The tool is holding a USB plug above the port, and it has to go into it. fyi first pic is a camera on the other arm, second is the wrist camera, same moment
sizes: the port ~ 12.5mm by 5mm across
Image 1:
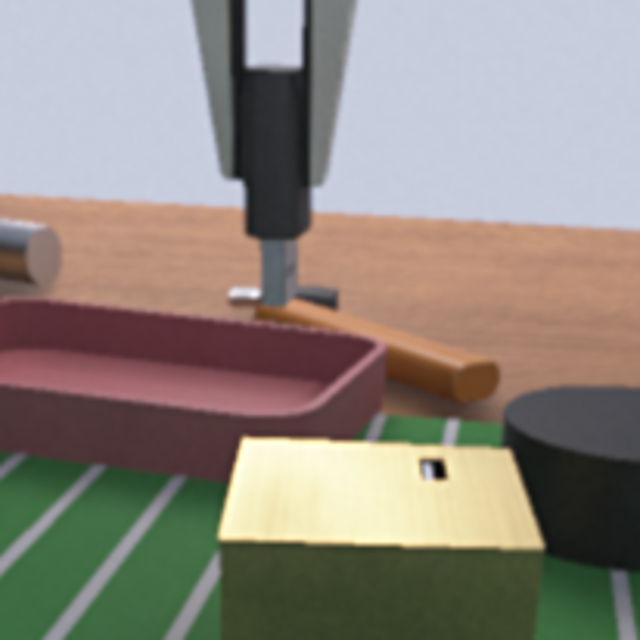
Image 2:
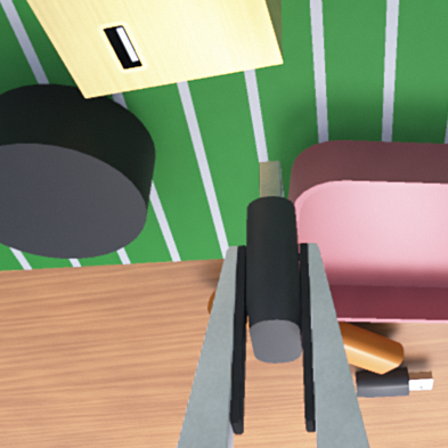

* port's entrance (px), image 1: (433, 468)
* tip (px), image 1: (280, 300)
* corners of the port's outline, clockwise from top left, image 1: (417, 457), (445, 458), (449, 481), (420, 480)
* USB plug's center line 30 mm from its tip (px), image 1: (277, 124)
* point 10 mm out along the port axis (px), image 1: (436, 413)
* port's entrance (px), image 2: (123, 47)
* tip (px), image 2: (271, 178)
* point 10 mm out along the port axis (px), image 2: (116, 77)
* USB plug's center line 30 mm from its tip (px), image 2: (274, 298)
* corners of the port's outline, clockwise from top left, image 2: (101, 28), (123, 24), (143, 66), (123, 70)
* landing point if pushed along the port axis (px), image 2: (271, 107)
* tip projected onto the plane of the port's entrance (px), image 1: (279, 418)
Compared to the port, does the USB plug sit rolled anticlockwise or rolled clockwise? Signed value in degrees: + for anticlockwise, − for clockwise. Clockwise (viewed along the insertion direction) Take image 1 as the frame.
-9
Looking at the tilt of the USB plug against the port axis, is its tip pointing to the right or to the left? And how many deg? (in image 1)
right, 1°
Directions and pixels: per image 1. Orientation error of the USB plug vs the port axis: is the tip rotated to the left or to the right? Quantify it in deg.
right, 1°
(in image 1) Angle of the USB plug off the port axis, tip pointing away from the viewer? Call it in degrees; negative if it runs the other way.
0
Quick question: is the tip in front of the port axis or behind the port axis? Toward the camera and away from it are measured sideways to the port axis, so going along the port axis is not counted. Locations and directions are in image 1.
behind
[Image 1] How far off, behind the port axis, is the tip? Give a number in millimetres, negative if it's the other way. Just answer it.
25.8
